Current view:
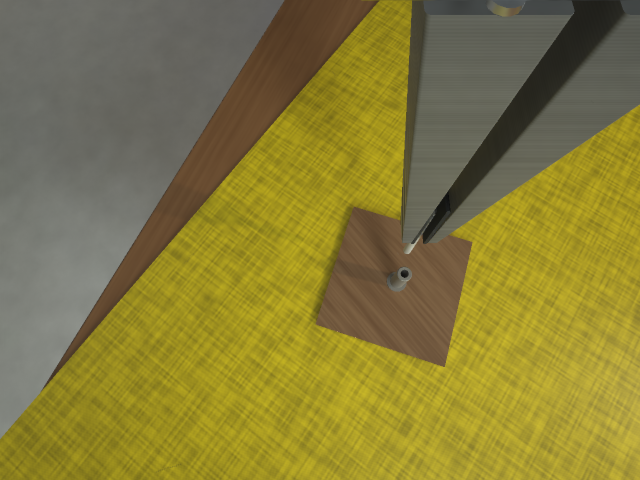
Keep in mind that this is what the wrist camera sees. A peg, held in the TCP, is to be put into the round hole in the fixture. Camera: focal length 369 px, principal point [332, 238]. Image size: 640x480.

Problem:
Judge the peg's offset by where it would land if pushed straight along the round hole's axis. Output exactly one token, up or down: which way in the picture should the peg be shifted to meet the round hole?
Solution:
down
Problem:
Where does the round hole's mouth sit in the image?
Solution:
[404, 273]
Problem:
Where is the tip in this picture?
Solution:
[406, 250]
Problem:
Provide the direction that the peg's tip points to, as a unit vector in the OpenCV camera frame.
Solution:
[0.01, 0.33, 0.94]
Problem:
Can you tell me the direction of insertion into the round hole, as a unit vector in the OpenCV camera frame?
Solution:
[0.00, 0.28, 0.96]
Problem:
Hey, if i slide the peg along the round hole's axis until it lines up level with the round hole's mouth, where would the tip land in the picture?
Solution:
[403, 255]
